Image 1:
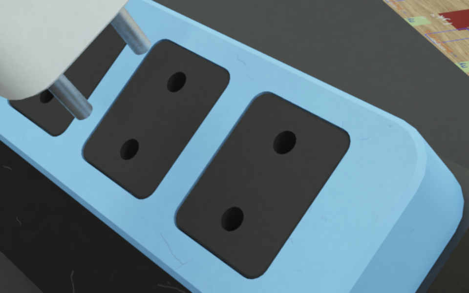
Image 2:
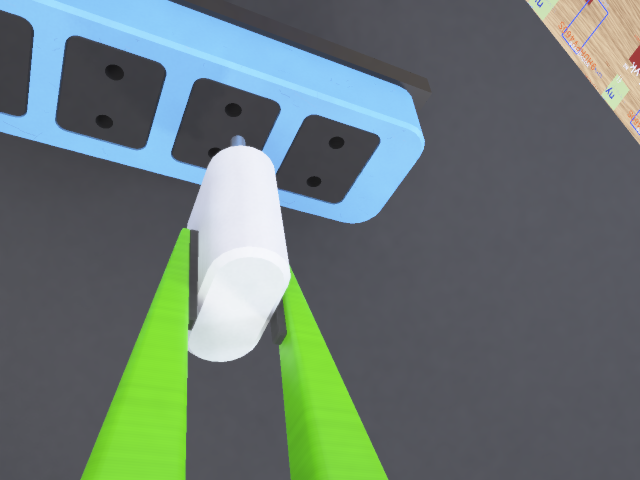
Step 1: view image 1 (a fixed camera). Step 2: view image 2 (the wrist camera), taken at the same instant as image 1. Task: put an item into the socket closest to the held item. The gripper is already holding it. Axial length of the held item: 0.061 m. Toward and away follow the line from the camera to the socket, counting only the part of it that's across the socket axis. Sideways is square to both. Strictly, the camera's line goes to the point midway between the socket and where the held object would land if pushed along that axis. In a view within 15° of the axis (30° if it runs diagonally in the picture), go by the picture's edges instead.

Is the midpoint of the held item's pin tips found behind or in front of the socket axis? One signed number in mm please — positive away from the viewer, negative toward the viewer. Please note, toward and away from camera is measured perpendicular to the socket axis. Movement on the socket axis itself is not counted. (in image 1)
-1.6

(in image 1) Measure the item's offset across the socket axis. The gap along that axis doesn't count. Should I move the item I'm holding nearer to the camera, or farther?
I should move it farther.

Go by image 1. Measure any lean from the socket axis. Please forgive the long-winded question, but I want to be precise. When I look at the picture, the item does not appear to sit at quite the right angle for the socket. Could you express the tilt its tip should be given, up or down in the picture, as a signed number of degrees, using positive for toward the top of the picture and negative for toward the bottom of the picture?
+9°

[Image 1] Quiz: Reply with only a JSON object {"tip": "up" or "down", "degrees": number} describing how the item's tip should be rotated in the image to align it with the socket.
{"tip": "up", "degrees": 9}

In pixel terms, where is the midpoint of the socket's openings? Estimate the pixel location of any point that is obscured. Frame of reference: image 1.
(153, 115)

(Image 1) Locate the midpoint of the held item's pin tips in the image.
(114, 80)

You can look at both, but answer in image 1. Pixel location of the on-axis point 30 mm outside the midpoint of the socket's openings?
(69, 50)

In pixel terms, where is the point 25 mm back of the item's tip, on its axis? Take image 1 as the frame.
(49, 5)

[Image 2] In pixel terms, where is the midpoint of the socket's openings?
(224, 132)

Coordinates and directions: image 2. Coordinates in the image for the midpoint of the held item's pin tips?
(228, 166)

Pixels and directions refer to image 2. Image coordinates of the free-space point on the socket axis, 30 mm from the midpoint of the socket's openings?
(220, 196)

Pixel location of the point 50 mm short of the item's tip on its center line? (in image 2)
(233, 279)

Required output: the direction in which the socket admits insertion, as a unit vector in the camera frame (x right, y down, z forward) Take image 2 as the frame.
[-0.07, -0.75, 0.65]

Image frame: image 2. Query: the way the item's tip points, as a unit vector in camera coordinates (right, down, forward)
[-0.14, -0.65, 0.74]

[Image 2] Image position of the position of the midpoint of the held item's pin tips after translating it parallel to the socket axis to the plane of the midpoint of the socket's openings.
(229, 132)

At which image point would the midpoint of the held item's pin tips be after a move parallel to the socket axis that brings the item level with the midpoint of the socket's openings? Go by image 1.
(159, 115)
